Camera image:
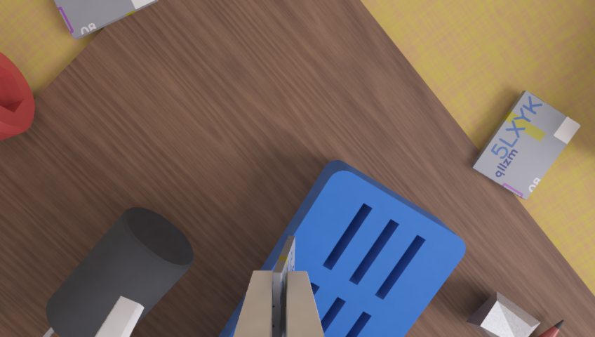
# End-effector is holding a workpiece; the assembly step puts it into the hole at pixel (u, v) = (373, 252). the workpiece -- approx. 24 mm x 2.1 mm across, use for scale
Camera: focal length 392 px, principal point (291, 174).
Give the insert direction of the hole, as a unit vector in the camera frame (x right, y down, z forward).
[0.01, -0.21, 0.98]
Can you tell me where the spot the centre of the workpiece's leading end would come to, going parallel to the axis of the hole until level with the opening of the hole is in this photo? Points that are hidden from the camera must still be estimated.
(291, 262)
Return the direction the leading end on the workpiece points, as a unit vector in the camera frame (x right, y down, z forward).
[0.11, -0.11, 0.99]
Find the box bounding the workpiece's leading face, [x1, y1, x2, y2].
[286, 235, 295, 309]
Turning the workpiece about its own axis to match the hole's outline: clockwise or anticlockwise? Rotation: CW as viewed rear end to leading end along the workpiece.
clockwise
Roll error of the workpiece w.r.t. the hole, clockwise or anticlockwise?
anticlockwise
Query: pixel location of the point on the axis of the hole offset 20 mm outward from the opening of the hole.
(387, 281)
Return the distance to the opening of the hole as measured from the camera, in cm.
13.5 cm
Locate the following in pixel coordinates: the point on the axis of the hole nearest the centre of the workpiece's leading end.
(378, 263)
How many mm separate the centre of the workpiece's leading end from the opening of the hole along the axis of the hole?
8.0 mm
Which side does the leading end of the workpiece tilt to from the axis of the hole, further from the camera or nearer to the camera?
further
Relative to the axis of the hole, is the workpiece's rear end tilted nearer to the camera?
yes
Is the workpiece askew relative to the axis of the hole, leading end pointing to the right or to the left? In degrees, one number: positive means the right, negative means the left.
4
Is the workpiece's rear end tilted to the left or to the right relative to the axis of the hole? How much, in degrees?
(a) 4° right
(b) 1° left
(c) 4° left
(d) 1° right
c
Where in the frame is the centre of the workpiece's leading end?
(290, 272)
